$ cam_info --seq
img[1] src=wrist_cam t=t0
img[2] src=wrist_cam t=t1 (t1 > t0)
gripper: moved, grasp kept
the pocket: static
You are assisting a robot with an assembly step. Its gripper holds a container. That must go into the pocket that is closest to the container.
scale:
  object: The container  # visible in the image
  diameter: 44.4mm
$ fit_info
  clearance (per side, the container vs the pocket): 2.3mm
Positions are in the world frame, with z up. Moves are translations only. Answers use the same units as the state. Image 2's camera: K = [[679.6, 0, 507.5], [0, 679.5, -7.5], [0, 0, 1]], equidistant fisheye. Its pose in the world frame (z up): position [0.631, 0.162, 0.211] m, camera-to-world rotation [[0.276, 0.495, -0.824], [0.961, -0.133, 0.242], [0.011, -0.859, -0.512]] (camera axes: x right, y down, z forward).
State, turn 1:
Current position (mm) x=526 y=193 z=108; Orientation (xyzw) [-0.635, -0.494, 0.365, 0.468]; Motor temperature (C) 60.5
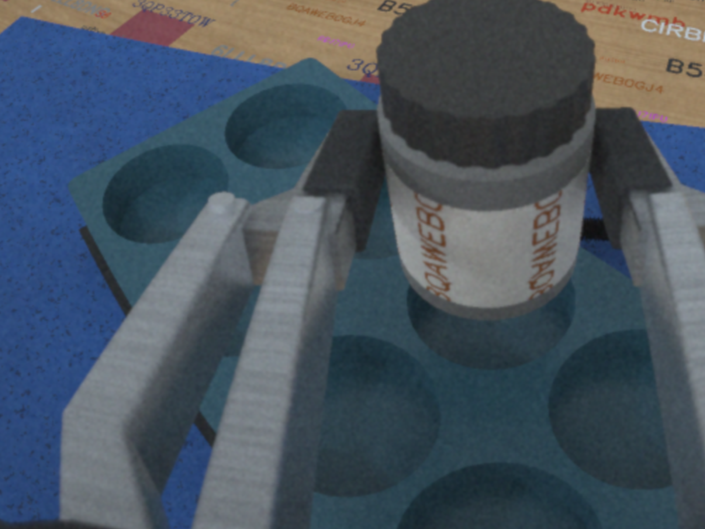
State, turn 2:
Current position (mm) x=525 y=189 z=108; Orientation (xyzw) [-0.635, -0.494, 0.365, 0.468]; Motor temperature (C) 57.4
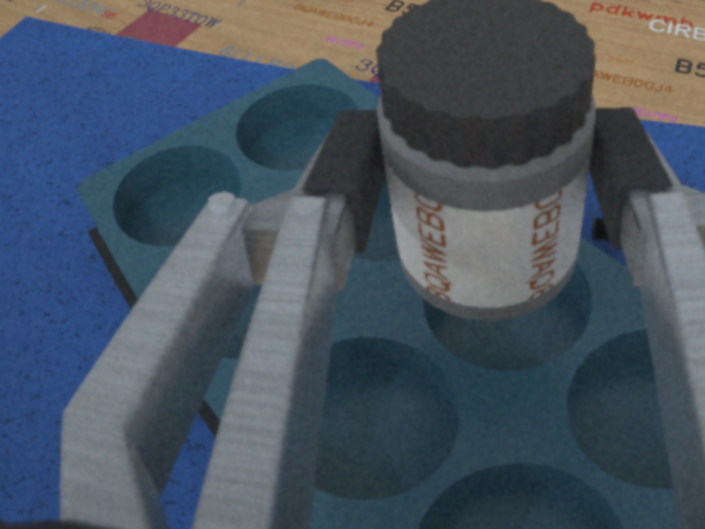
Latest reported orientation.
[-0.635, -0.494, 0.365, 0.468]
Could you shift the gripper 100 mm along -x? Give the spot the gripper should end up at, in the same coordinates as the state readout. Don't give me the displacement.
x=425 y=189 z=108
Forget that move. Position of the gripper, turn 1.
x=526 y=193 z=108
